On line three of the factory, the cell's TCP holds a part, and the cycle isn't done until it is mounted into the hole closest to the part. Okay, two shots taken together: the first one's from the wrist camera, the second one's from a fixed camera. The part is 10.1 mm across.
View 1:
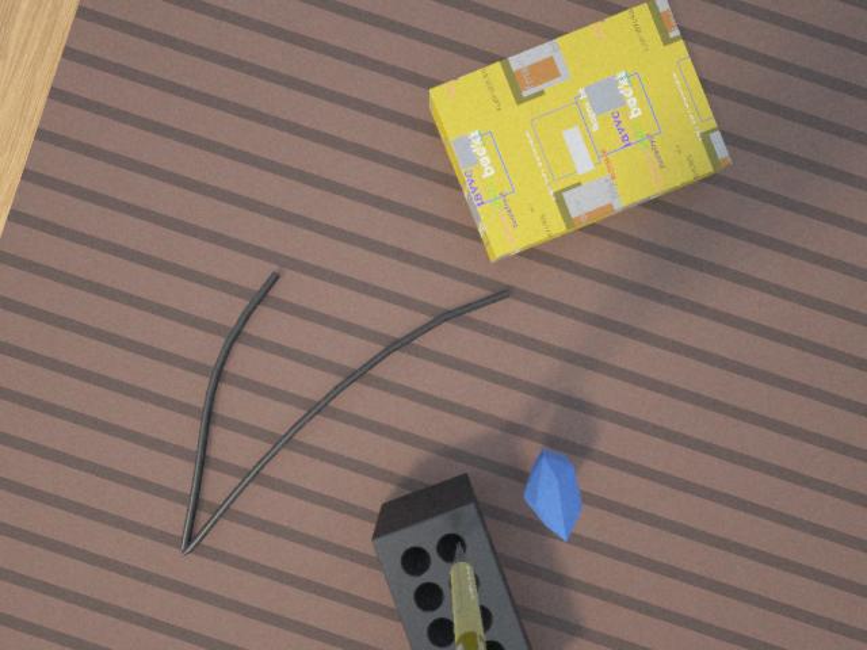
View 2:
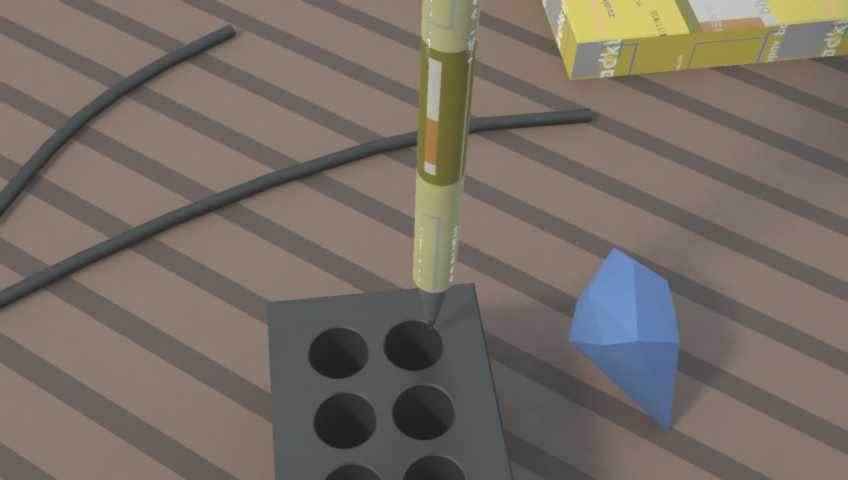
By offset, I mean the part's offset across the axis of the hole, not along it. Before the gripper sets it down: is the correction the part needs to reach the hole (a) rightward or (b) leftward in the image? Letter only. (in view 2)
b
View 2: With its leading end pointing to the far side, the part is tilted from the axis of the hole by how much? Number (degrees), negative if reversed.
0
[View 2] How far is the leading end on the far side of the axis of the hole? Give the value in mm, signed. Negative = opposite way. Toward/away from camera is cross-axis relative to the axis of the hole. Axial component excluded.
+4
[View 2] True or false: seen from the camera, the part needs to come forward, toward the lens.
True
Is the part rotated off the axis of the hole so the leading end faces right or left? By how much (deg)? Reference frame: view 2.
0°
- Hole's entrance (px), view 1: [451, 548]
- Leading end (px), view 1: [458, 543]
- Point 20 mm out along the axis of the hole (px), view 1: [453, 574]
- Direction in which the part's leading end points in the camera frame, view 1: [0.00, 0.00, 1.00]
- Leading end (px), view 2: [430, 328]
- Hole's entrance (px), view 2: [413, 344]
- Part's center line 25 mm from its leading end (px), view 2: [434, 271]
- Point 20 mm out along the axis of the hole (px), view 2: [415, 300]
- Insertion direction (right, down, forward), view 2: [-0.03, 0.61, 0.79]
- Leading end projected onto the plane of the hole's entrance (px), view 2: [430, 333]
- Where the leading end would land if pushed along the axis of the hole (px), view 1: [458, 540]
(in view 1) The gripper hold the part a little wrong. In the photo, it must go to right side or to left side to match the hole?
Left side
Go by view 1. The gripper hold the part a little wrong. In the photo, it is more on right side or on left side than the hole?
Right side
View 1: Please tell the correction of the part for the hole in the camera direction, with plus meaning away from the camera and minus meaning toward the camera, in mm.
+4 mm
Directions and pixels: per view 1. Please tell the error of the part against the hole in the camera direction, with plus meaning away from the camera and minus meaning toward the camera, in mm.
-4 mm
